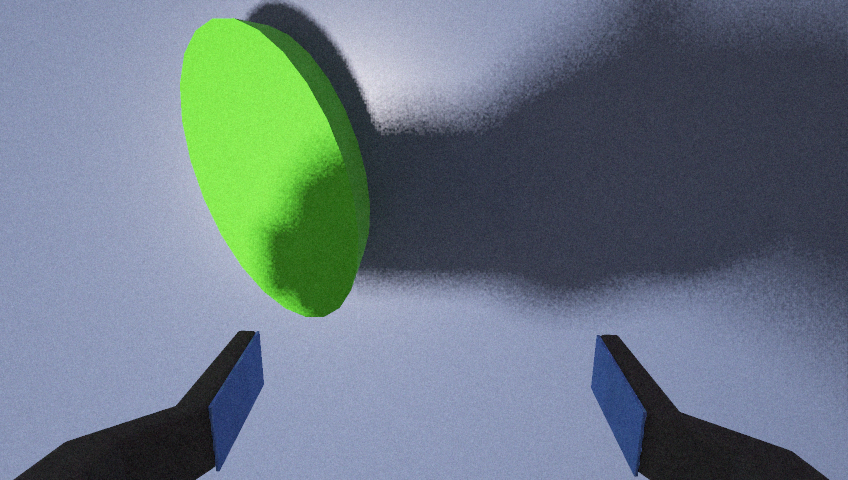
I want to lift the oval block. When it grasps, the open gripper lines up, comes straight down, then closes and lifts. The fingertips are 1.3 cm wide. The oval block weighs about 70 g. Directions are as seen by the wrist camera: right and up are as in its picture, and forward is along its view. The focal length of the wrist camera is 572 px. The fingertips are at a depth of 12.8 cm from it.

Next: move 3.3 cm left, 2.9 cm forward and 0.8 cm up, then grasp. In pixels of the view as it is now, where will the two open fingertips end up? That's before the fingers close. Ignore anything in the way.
(171, 306) and (441, 309)

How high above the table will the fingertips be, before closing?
3.5 cm

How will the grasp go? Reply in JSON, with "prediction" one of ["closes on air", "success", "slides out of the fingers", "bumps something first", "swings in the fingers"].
{"prediction": "closes on air"}

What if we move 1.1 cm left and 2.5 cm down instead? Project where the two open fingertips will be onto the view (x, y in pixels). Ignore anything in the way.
(212, 469) and (544, 474)

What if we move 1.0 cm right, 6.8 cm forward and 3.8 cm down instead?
(346, 426) and (562, 429)
